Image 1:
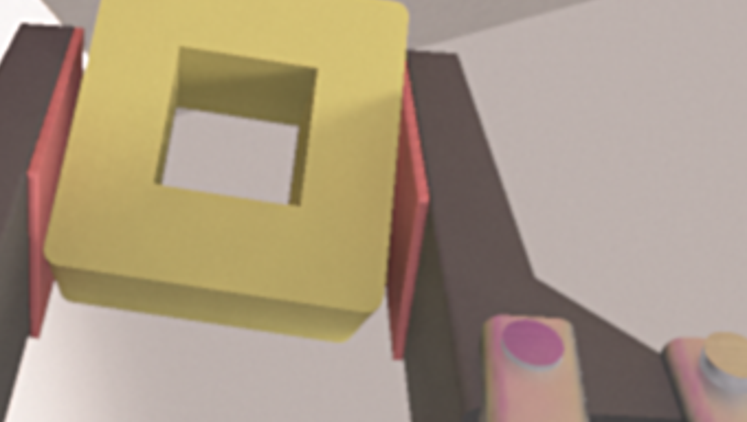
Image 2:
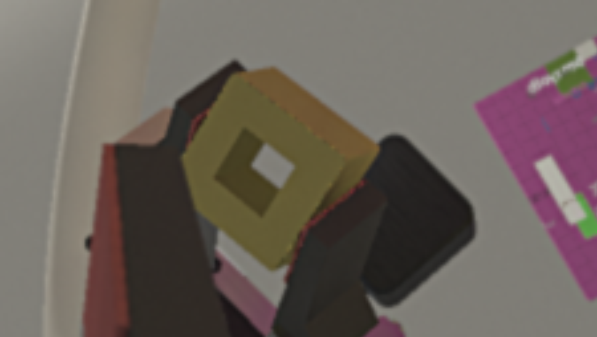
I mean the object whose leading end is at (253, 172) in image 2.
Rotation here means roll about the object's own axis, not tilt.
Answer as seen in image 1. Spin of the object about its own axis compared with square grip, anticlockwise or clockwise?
Clockwise
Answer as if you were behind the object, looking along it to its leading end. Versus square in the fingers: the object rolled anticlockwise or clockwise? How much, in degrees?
Clockwise, 5°
